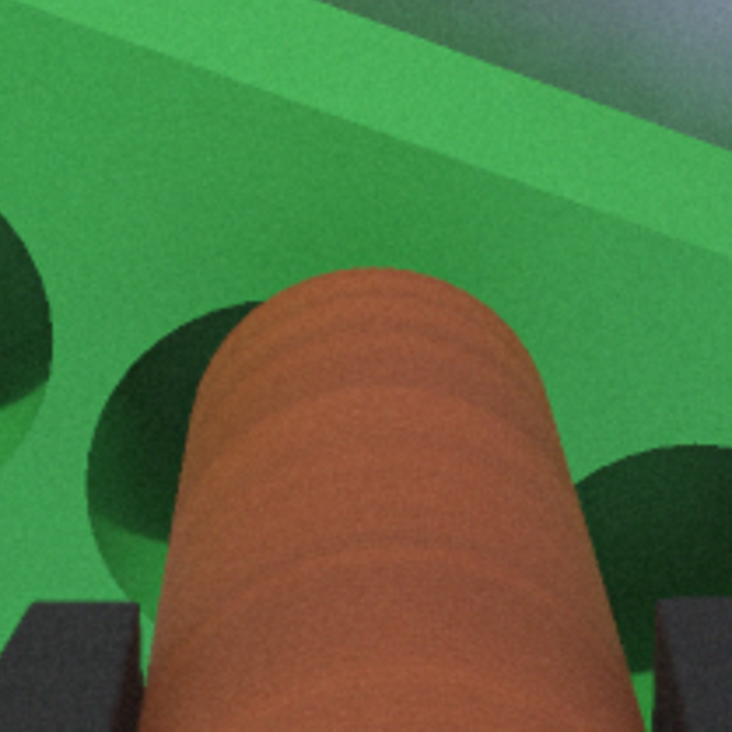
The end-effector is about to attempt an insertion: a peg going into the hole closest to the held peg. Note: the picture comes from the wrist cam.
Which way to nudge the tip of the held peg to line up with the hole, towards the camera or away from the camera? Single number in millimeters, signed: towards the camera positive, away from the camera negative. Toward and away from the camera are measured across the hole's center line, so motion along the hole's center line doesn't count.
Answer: -7.6

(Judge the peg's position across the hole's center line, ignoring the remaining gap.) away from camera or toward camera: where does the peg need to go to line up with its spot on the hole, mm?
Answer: away from camera, 7.6 mm

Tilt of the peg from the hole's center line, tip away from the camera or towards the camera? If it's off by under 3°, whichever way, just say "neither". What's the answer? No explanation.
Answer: neither
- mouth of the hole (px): (279, 485)
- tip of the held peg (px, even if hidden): (370, 429)
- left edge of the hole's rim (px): (85, 487)
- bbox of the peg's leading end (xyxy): [222, 287, 518, 568]
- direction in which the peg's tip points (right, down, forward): [-0.04, -0.13, 0.99]
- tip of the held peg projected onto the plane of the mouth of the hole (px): (368, 380)
